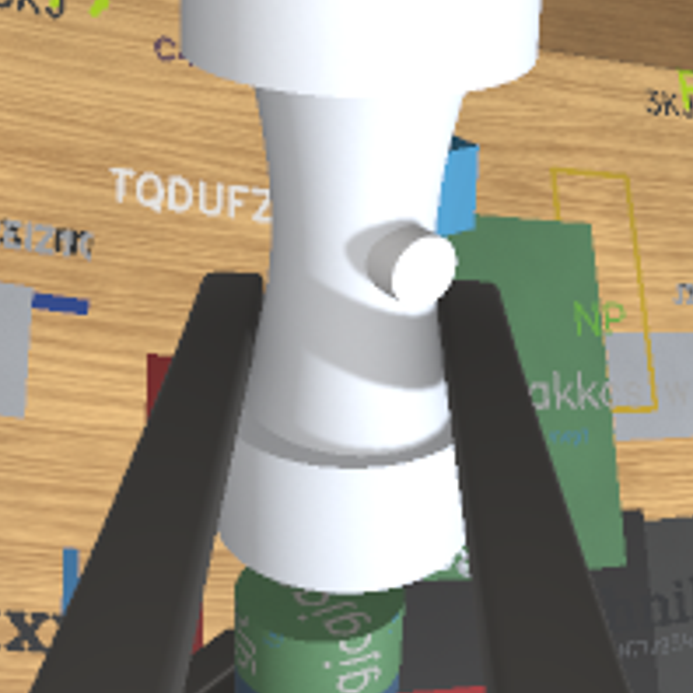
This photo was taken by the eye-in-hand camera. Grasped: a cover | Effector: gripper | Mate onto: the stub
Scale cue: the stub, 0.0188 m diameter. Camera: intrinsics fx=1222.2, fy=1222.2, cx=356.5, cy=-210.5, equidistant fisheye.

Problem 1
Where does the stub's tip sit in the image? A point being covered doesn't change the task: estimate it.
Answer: (319, 591)

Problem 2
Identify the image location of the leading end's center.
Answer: (342, 518)

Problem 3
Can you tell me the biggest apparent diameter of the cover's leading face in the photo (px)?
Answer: 255

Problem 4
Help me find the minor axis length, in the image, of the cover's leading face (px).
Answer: 142

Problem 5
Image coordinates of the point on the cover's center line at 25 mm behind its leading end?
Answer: (349, 325)

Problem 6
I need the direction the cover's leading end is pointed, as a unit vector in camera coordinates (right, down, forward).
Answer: [-0.03, 1.00, 0.03]

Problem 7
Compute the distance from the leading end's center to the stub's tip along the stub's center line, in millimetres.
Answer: 8.8

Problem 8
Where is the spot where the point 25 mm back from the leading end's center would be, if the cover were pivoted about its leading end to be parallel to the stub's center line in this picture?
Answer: (350, 321)

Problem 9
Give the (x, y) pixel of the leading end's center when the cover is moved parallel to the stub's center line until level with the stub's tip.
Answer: (340, 579)

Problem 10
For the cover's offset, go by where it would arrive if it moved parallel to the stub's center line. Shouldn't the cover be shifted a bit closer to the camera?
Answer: Yes

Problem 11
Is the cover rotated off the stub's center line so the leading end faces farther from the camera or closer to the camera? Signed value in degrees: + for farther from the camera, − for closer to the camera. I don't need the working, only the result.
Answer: 2

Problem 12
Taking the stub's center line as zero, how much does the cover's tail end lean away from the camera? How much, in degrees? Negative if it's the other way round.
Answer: -2
